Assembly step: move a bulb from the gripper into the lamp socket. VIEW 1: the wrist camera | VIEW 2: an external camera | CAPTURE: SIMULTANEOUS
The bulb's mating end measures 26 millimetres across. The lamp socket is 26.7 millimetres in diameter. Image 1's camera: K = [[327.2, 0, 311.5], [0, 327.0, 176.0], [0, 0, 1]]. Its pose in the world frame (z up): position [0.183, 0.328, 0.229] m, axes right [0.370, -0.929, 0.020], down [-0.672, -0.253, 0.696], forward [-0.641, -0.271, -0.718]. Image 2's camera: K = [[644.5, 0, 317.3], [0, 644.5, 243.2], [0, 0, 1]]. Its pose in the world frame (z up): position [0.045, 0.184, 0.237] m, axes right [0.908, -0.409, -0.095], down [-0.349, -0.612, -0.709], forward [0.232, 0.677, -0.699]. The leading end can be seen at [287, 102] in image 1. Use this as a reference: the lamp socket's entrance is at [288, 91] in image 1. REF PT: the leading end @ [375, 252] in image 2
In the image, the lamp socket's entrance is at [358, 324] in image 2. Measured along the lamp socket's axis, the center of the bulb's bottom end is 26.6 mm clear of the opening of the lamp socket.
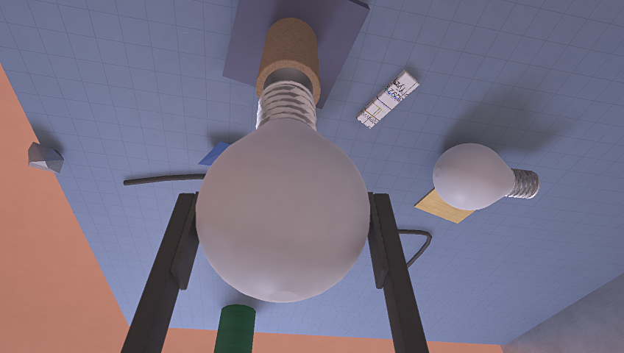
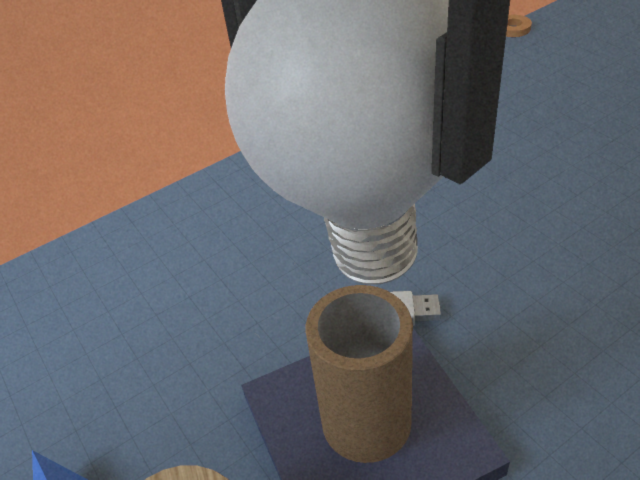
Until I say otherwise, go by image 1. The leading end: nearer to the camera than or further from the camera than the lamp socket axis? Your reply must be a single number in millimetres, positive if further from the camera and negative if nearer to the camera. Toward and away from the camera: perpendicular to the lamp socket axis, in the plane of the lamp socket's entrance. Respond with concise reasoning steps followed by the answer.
Image 1: leading end at [287, 102], lamp socket at [288, 91]
Image 2: leading end at [375, 252], lamp socket at [358, 324]
Let g be the gap along the axis, d the offset away from image 1's camera, and s the offset to the right in image 1
s ≈ -0.2 mm
In image 1 it looks 5.2 mm out along the axis: 0.49 g + 0.87 d = 5.2
In image 2 it looks 21.1 mm out along the axis: 0.62 g - 0.49 d - 0.61 s = 21.1
Solving: g = 26.7 mm, d = -9.1 mm
Answer: -9.1
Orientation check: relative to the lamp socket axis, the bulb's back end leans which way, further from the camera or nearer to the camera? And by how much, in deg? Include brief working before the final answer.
If it were straight, the bulb would be seen about 32° from end-on
It's seen about 38° from end-on
Its back end leans 38 - 32 = 6° further from the camera, so its leading end points nearer to the camera
Answer: 6° further
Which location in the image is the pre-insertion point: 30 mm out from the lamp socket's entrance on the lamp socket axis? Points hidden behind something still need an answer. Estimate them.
[286, 123]
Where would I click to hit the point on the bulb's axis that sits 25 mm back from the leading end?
[286, 141]
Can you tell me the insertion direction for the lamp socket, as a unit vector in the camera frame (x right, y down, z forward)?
[-0.02, -0.70, 0.72]
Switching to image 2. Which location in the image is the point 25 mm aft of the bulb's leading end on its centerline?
[367, 195]
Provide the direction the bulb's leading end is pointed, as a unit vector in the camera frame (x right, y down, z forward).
[0.16, 0.63, 0.76]
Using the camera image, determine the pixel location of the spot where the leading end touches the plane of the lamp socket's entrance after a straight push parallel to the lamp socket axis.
[378, 308]
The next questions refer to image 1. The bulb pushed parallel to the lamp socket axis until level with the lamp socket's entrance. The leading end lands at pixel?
[288, 75]
